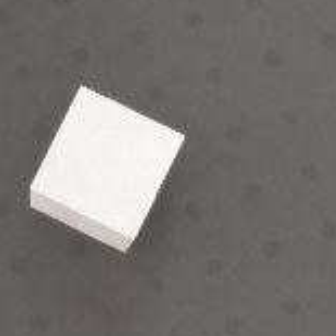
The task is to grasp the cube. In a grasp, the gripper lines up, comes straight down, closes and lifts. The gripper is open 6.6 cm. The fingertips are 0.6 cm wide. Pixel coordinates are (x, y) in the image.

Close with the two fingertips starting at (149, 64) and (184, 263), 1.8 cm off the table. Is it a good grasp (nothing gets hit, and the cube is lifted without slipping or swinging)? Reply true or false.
false
